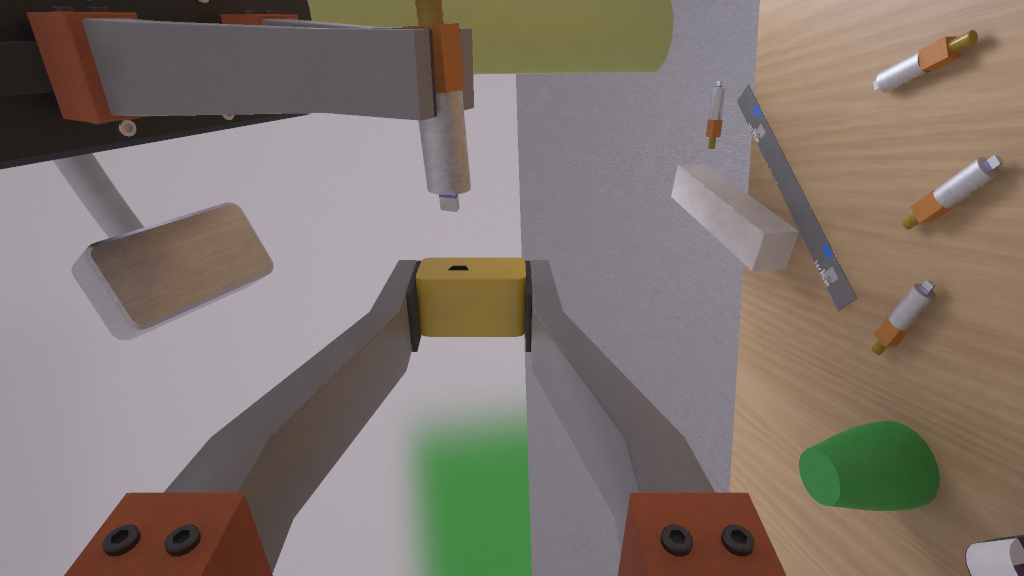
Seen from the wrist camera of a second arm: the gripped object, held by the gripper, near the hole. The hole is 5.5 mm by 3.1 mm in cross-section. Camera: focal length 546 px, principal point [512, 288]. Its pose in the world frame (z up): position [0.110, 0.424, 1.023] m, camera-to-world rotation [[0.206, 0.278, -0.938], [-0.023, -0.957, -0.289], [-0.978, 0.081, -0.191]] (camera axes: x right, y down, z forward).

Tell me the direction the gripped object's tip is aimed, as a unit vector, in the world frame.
[-0.18, -0.98, -0.07]
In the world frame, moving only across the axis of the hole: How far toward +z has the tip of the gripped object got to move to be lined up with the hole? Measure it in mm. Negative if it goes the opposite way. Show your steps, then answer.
Move to the right ≈ 1.2 mm, along [0.10, 0.00, -1.00]
Move further from the camera ≈ -1.3 mm, along [-0.98, 0.16, -0.10]
z: 1.2 × -1.0 + -1.3 × -0.1 = -1.1 mm
Final answer: -1.1
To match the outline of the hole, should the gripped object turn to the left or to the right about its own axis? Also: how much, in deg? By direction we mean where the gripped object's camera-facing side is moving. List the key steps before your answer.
Across its tip, its midline runs from [443, 208] to [459, 210]
Matched to the hole, that would run from [442, 210] to [460, 209]
So it's rolled about 28° to the left
Final answer: 28 degrees right
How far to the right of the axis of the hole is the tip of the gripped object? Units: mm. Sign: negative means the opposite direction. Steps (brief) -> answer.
Tip at [451, 209], hole at [458, 267]
Gap along the axis ≈ 15.9 mm
Pushed straight in, it lands at [454, 266]
Its miss has a component of 4.4 px to the left
Scale that way ≈ 3.73 px/mm
Offset = 4.4 / 3.73 = 1.2 mm
Final answer: -1.2
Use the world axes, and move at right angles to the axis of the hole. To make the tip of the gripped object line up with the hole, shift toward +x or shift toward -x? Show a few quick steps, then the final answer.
Move to the right ≈ 1.2 mm, along [0.10, 0.00, -1.00]
Move further from the camera ≈ -1.3 mm, along [-0.98, 0.16, -0.10]
x: 1.2 × 0.1 + -1.3 × -0.98 = 1.4 mm
Final answer: +x
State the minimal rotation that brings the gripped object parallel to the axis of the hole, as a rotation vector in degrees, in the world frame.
[-3, 1, 1]
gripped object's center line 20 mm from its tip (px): [442, 130]
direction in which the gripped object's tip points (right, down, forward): [0.05, 0.88, 0.46]
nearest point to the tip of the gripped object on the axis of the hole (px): [456, 211]
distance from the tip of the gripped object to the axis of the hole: 1.7 mm
